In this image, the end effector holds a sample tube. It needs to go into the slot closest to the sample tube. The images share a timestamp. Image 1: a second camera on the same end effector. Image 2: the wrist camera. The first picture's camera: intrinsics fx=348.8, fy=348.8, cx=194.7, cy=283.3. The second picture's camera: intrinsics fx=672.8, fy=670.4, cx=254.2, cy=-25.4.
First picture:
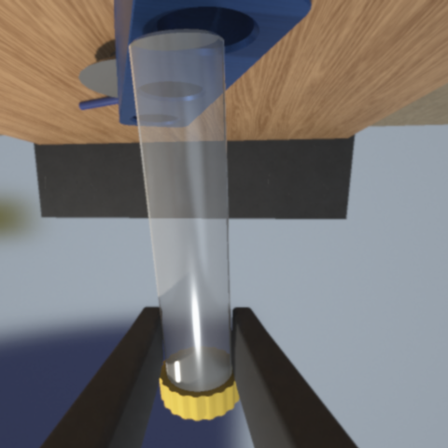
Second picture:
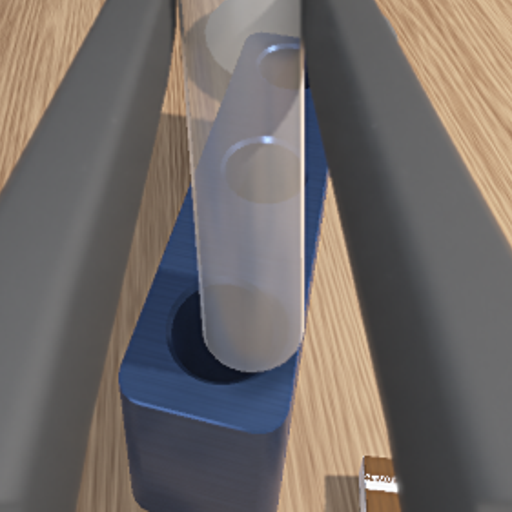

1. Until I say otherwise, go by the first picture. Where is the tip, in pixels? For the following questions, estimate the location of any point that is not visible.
(176, 41)

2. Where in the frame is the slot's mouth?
(205, 34)

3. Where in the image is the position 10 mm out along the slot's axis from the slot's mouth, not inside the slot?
(205, 74)

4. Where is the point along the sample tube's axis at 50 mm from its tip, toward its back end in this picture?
(188, 218)

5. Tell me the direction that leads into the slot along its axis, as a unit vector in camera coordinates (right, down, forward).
[0.00, -0.97, -0.24]

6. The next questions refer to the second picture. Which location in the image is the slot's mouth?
(222, 326)

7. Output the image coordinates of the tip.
(253, 328)

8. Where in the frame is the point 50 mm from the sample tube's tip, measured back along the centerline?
(247, 172)

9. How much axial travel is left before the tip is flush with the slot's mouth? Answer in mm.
2.3 mm

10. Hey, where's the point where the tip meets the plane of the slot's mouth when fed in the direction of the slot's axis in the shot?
(253, 333)

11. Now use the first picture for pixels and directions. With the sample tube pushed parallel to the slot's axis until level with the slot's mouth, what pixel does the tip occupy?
(176, 31)

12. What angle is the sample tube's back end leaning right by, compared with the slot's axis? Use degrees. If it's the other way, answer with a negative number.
+4

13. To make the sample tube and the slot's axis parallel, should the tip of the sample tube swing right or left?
Right

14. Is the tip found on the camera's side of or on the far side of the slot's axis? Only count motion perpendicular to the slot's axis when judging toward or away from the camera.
Camera's side

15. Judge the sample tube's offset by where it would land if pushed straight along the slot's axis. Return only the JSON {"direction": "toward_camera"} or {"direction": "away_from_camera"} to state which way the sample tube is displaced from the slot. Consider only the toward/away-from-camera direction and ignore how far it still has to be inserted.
{"direction": "toward_camera"}

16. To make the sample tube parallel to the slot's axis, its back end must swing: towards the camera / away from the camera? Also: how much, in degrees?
Towards, 10°

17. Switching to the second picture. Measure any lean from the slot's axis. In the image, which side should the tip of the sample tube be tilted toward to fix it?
Left

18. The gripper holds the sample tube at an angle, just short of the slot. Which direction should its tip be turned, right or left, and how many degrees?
Left, 4 degrees
